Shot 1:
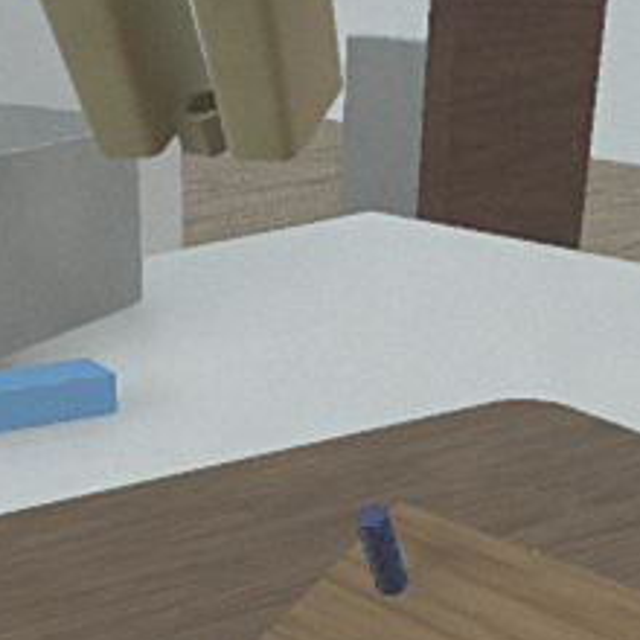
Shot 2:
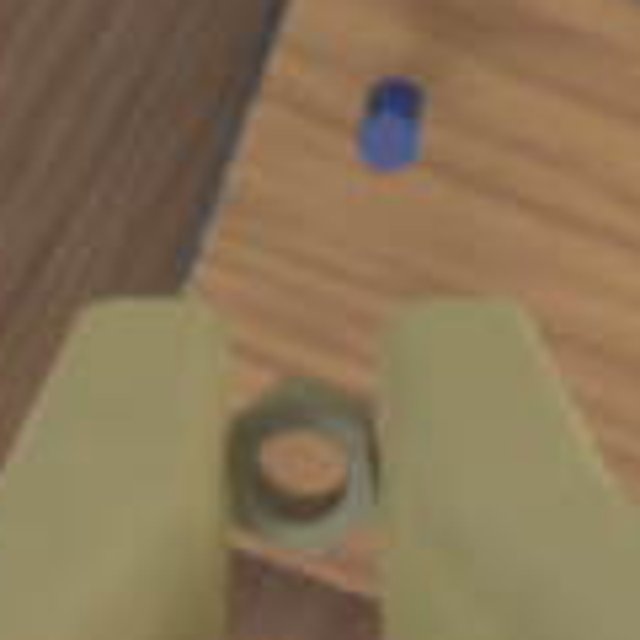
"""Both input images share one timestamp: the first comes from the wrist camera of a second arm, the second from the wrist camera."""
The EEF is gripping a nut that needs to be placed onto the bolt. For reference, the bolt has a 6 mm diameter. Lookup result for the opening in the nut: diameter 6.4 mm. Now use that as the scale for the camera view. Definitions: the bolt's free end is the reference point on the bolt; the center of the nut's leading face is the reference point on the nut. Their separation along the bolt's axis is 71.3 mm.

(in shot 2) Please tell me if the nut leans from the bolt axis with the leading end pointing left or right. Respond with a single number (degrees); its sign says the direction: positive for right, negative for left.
+2
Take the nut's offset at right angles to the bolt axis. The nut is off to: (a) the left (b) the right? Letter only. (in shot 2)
a
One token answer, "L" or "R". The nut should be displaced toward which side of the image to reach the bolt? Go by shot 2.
R
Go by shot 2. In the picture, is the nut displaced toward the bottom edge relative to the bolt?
Yes
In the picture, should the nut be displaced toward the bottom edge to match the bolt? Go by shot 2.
No
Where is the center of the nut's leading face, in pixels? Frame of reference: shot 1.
(222, 137)
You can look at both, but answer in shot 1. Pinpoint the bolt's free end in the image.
(370, 514)
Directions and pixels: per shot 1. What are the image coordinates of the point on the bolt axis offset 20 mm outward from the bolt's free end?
(341, 421)
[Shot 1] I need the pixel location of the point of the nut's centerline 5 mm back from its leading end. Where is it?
(209, 102)
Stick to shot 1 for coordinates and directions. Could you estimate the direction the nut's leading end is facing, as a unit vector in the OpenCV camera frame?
[0.29, 0.67, 0.69]
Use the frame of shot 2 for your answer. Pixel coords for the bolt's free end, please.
(386, 143)
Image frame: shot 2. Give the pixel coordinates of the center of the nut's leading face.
(305, 450)
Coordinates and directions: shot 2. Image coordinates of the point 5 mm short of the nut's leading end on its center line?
(297, 478)
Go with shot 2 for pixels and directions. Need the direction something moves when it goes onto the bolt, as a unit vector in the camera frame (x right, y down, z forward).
[0.08, -0.25, 0.96]
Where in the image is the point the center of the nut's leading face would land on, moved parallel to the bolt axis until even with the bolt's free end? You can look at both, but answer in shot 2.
(365, 182)
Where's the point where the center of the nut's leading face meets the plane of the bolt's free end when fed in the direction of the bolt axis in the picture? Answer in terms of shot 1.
(351, 529)
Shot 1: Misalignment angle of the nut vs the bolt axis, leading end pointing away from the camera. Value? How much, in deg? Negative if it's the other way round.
-1
